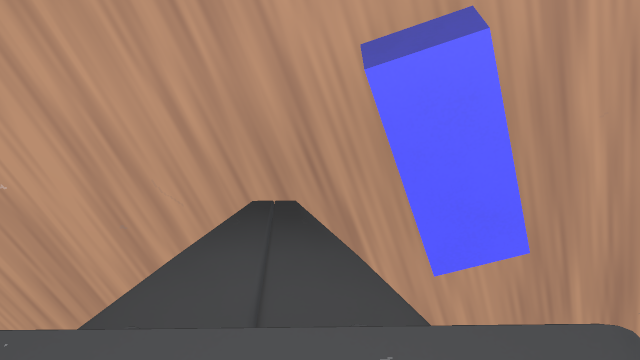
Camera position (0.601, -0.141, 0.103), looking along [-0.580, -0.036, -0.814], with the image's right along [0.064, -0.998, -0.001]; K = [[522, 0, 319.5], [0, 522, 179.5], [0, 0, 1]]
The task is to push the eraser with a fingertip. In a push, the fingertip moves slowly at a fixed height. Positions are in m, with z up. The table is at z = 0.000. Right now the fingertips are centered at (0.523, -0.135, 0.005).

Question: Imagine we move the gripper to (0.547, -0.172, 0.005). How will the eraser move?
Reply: It slides, and turns clockwise by about 30° (seen from above).

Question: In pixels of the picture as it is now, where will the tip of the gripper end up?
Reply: (450, 125)

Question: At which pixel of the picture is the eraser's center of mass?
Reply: (451, 156)

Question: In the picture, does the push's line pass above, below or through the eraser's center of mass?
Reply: Above it

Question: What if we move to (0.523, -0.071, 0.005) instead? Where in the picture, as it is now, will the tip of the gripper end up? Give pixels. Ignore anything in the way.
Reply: (1, 191)
